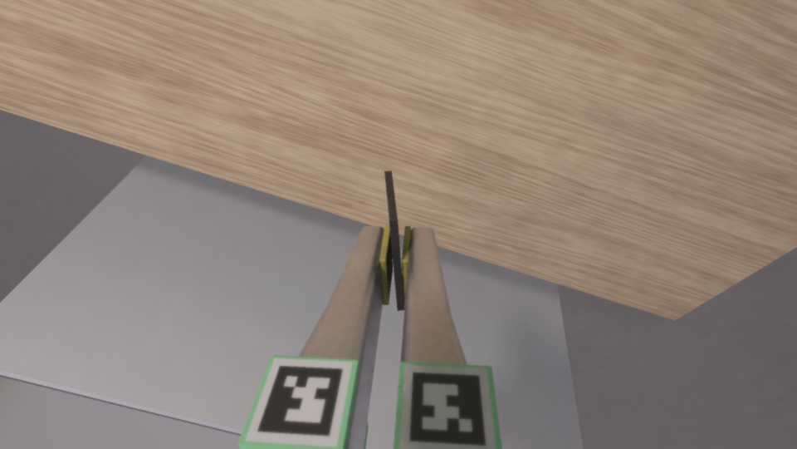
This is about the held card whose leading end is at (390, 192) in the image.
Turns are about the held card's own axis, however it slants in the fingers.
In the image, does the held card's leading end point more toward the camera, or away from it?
toward
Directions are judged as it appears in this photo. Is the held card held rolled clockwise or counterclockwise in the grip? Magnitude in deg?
8 deg counterclockwise
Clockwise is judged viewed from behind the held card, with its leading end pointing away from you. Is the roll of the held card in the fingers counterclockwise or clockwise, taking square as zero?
clockwise
